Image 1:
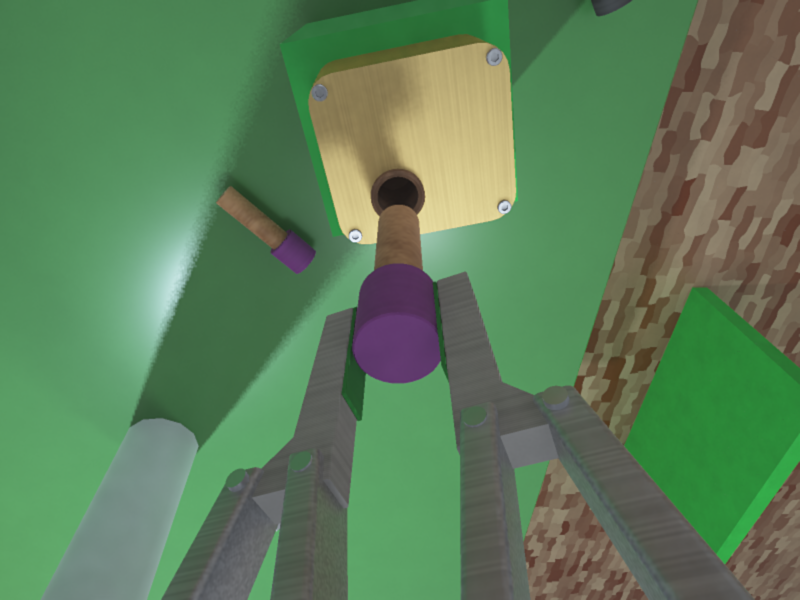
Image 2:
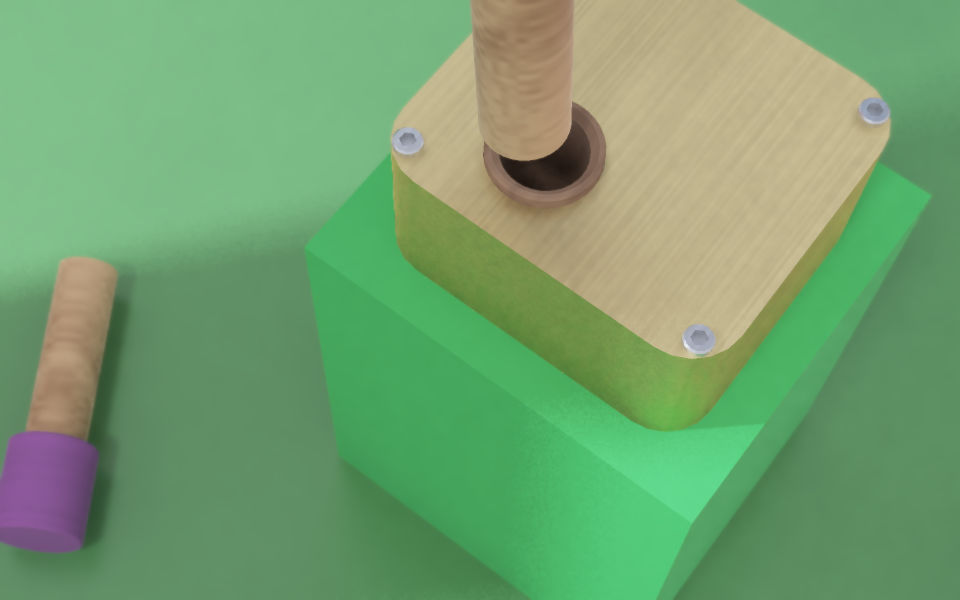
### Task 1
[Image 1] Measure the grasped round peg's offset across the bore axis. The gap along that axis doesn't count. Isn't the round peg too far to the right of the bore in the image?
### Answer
No
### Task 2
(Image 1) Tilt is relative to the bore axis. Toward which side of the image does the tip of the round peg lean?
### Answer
Right
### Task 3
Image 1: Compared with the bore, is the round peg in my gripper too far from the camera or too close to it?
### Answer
It's too far from the camera.
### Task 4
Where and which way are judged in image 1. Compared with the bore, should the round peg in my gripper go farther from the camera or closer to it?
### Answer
It should go closer to the camera.
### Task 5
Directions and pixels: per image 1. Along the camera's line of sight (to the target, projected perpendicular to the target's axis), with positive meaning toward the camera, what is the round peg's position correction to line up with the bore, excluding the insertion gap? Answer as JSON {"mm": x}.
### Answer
{"mm": 5}
